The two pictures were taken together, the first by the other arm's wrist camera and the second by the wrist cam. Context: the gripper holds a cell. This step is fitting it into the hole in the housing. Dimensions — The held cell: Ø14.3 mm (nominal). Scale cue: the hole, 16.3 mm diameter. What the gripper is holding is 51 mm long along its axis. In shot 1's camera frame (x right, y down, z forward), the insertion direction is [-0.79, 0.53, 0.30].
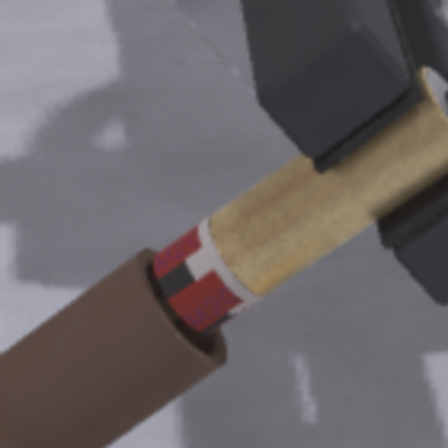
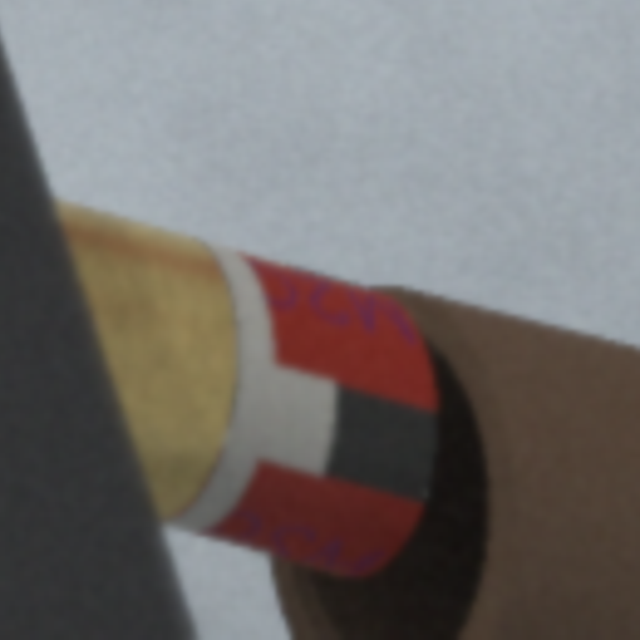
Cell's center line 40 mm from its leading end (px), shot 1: (396, 146)
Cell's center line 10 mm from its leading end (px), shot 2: (182, 379)
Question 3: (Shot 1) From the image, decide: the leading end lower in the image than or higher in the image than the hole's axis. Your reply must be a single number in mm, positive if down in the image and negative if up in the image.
-1.7
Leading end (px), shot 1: (182, 294)
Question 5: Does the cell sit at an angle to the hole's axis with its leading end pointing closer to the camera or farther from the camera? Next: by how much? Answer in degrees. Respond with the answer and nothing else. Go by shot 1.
Farther, 2.3°
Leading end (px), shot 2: (360, 430)
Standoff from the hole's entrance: 1.9 mm
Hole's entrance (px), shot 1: (183, 307)
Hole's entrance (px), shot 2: (379, 497)
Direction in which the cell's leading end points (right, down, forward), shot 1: [-0.80, 0.50, 0.33]
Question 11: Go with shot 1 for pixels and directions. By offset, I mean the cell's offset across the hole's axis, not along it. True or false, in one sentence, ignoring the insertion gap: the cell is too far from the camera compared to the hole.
False, it is not too far from the camera.
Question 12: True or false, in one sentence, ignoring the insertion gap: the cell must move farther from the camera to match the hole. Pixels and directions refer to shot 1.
True, it must move farther from the camera.
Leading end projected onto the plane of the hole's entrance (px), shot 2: (393, 438)
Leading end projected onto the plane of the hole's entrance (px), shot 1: (172, 301)
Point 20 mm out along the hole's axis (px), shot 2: (25, 410)
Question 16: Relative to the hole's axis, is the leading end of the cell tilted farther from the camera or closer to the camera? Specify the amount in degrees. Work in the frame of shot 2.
Closer, 2.0°
